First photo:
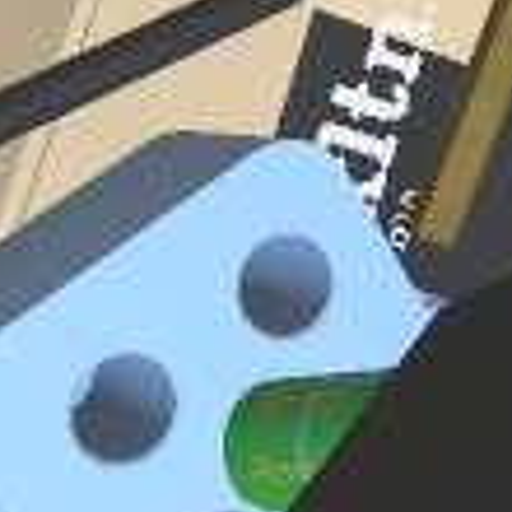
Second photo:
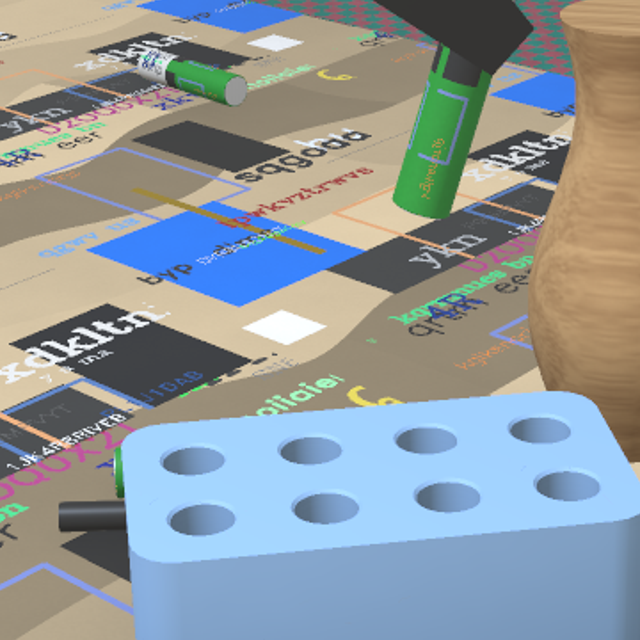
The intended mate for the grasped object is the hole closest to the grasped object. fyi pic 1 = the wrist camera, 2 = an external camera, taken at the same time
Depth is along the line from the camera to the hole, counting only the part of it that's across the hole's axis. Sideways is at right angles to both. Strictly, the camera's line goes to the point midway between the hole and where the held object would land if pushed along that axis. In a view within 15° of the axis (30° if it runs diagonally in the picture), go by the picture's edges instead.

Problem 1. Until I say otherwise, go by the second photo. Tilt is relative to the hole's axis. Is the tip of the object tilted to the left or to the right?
The tip is tilted to the left.
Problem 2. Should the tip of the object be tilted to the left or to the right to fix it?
The tip should be tilted to the right.
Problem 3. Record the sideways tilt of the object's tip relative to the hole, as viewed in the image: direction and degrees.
Left, 17°
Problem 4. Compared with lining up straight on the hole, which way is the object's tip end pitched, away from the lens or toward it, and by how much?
Toward the lens, 4°
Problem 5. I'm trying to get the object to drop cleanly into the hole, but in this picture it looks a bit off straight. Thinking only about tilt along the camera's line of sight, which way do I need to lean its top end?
Toward the camera
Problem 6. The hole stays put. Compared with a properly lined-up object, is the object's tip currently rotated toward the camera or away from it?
The tip is rotated 4° toward the camera.
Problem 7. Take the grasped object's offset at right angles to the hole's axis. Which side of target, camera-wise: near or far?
Far.
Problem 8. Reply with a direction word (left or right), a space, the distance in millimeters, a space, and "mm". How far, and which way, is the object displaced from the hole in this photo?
left 0.8 mm
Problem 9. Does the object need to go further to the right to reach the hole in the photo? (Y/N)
Y
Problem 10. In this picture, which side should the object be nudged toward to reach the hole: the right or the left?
It should be nudged toward the right.
